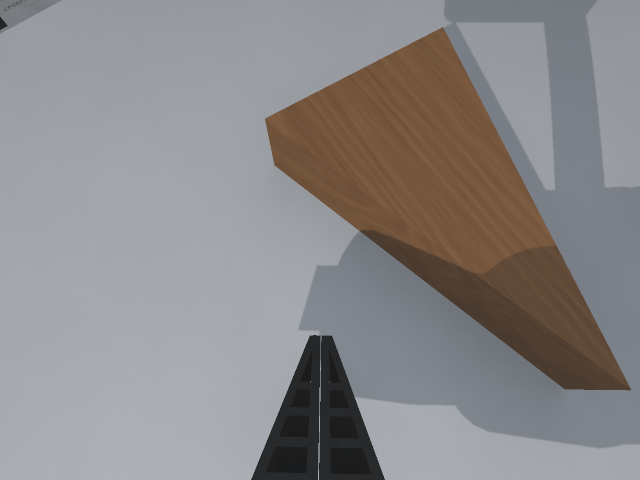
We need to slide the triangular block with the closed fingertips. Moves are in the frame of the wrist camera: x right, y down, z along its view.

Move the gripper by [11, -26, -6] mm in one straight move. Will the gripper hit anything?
No.

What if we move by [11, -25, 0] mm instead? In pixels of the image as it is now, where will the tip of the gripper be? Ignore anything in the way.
[357, 260]
